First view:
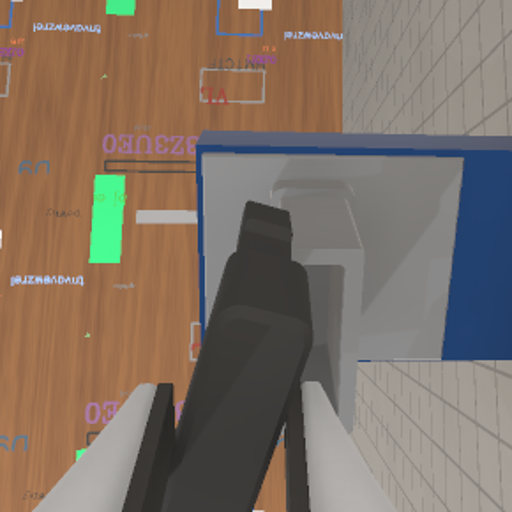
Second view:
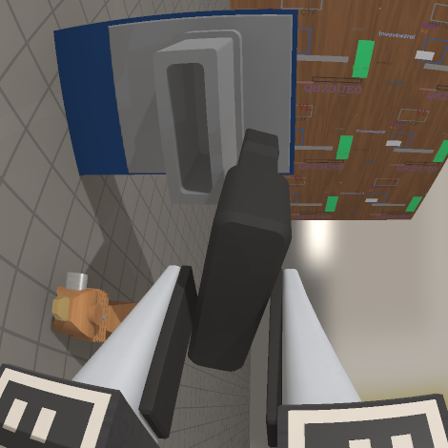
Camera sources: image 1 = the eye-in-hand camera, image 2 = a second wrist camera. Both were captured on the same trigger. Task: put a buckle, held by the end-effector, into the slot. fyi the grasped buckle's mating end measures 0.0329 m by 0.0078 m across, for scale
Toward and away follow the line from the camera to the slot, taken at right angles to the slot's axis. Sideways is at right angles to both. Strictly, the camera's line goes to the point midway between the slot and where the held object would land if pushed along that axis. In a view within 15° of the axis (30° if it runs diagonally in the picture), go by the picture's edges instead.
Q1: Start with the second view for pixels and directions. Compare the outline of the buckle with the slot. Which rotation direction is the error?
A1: Clockwise
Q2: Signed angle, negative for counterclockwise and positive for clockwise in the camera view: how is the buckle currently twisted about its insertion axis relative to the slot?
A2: 16°
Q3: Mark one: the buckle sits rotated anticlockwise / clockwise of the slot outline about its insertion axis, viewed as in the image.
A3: clockwise
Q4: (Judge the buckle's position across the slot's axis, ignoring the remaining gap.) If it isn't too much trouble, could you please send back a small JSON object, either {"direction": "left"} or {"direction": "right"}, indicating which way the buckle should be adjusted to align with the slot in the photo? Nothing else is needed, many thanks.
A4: {"direction": "left"}
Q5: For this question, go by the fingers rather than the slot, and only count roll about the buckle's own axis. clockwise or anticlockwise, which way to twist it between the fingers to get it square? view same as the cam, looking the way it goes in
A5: anticlockwise
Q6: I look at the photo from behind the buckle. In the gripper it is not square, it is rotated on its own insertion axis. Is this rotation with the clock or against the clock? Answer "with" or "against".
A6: with
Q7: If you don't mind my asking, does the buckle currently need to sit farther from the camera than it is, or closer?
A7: closer
